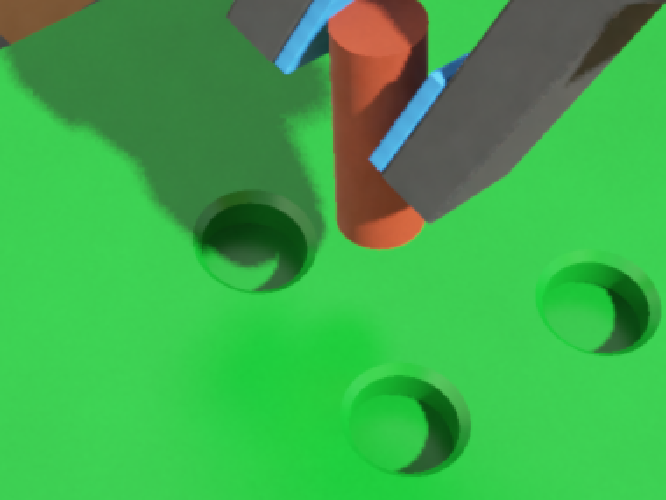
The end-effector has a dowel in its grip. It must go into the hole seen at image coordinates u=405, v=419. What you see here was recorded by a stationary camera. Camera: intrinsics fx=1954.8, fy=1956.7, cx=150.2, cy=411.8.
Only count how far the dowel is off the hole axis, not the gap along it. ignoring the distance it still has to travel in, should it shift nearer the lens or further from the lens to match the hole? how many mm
nearer the lens, 19.1 mm
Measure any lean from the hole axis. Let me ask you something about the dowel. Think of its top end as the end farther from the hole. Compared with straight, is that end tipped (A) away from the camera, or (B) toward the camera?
A
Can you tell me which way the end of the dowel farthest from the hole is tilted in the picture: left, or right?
Left
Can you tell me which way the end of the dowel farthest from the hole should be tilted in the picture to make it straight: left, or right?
Right
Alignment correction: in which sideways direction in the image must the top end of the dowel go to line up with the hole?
Right
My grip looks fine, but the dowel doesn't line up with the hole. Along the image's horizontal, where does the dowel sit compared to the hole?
To the left of it.
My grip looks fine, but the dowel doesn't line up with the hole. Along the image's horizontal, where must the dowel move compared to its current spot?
To the right of it.
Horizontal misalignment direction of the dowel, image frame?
left
